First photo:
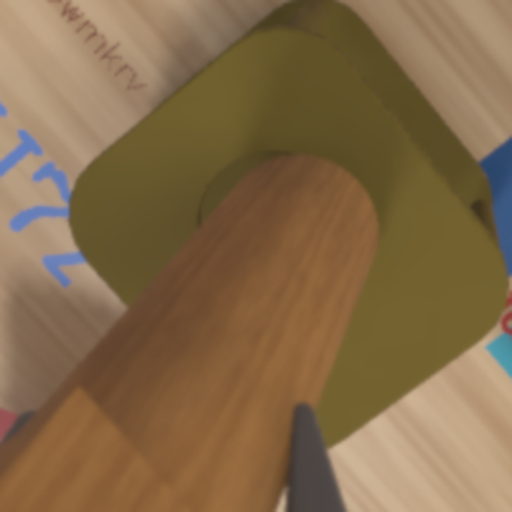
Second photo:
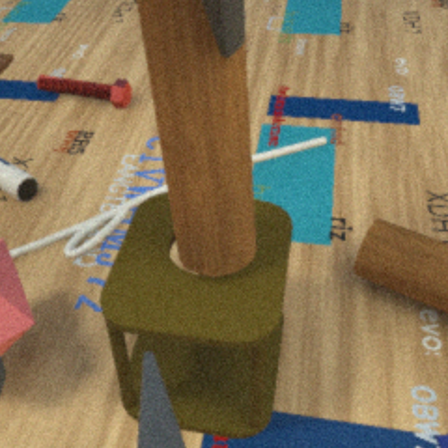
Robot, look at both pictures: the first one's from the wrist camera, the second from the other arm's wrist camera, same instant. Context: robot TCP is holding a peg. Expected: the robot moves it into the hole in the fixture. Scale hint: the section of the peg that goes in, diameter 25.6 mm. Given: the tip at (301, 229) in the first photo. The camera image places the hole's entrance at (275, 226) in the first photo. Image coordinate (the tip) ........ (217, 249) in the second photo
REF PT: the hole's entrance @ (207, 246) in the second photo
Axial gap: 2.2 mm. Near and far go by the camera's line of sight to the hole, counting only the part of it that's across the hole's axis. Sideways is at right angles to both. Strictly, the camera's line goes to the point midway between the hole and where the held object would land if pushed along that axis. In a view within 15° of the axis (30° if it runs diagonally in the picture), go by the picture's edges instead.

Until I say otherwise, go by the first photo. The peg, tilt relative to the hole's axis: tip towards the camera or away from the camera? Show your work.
Tip at (301, 229)
50 mm back along its center line: (228, 350)
If it were straight, that would be at (259, 344)
The difference has a component of 17.8 px away from the camera
At about 7.46 px/mm, that's 17.8 / 7.46 = 2.4 mm
Its tail end leans asin(2.4 / 50) = 3° that way, so its tip points towards the camera
Answer: Towards
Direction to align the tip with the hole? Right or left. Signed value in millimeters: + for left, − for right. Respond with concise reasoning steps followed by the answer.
Tip at (301, 229), hole at (275, 226)
Gap along the axis ≈ 2.2 mm
Pushed straight in, it lands at (302, 225)
Its miss has a component of 25.5 px right
Scale that way ≈ 6.02 px/mm
Offset = 25.5 / 6.02 = 4.2 mm
Answer: 4.2
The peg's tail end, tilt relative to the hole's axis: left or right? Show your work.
Tip at (301, 229)
50 mm back along its center line: (228, 350)
If it were straight, that would be at (259, 344)
The difference has a component of 26.8 px left
At about 8.06 px/mm, that's 26.8 / 8.06 = 3.3 mm
Its tail end leans asin(3.3 / 50) = 4° that way, so its tip points right
Answer: Left
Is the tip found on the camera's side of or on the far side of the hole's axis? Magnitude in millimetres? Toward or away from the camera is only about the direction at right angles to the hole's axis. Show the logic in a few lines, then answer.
The first photo: tip at (301, 229), hole at (275, 226)
The second photo: tip at (217, 249), hole at (207, 246)
Let g be the gap along the axis, d the offset away from the first photo's camera, and s the offset to the right in the first photo
s ≈ 4.2 mm
In the first photo it looks -1.3 mm out along the axis: 0.31 g + 0.95 d - 0.03 s = -1.3
In the second photo it looks -0.9 mm out along the axis: 0.72 g - 0.2 d - 0.66 s = -0.9
Solving: g = 2.1 mm, d = -1.9 mm
Answer: Camera's side, 1.9 mm
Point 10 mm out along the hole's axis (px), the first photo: (267, 244)
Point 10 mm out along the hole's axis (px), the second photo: (206, 224)
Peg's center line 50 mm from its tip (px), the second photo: (202, 112)
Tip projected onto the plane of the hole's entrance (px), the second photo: (217, 253)
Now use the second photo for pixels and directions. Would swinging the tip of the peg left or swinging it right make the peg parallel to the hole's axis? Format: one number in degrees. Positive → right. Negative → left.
-4
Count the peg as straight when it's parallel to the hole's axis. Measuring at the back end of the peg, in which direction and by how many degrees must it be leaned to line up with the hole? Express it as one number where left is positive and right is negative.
-4°
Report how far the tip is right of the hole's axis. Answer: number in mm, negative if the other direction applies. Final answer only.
3.1
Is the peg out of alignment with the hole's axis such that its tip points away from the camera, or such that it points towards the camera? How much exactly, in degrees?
Towards, 3°
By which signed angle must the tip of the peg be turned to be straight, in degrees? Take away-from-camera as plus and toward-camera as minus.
+3°
